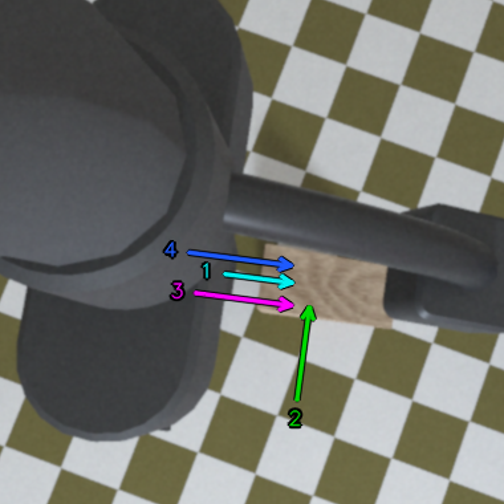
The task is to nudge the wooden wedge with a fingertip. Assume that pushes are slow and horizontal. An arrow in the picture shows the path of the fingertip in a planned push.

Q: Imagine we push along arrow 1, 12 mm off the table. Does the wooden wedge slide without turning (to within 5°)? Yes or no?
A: Yes
